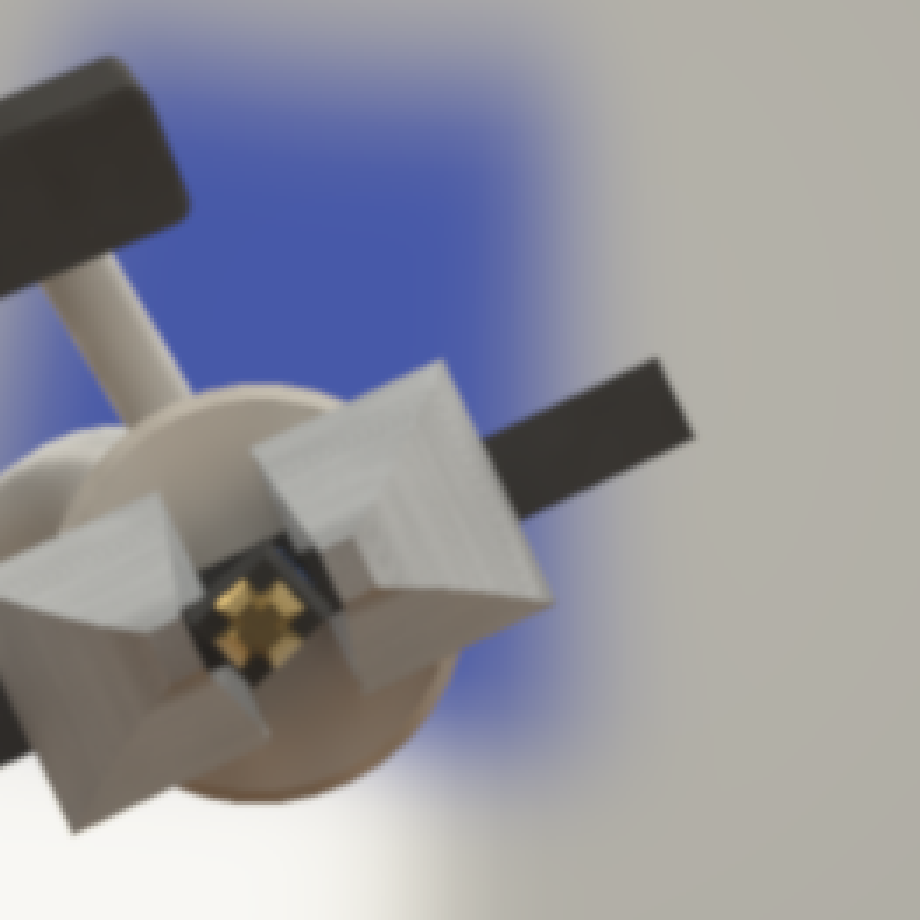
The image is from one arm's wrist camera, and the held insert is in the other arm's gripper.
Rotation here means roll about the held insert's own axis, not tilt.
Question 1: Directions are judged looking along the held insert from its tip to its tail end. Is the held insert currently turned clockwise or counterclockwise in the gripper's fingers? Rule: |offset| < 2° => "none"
Counterclockwise

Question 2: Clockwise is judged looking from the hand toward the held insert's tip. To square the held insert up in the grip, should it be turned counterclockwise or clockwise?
Counterclockwise

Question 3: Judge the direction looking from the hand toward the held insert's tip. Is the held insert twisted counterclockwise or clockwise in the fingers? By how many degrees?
19° clockwise

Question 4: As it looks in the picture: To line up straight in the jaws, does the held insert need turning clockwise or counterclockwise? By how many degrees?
19° clockwise
